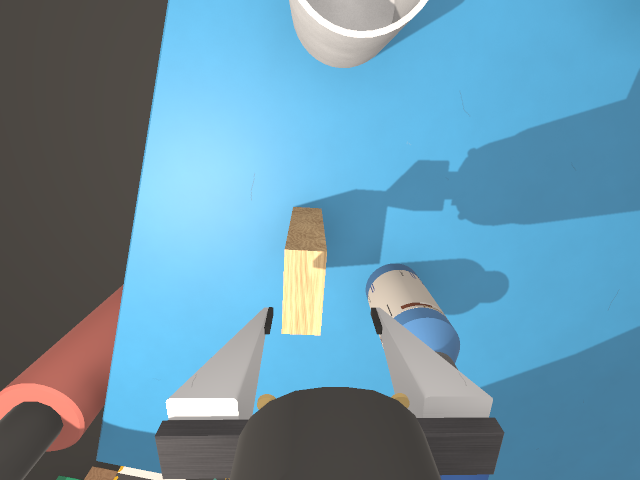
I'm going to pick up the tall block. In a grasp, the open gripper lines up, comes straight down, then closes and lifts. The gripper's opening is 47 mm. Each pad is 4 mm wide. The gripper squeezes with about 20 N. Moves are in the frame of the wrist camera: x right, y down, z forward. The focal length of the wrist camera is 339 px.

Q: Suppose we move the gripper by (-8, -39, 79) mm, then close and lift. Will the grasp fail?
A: No
